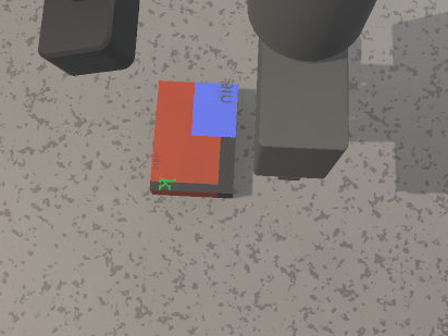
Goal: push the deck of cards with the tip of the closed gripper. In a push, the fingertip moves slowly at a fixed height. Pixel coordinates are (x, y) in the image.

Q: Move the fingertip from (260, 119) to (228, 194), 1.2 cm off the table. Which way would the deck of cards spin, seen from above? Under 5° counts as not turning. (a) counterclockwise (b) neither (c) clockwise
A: c
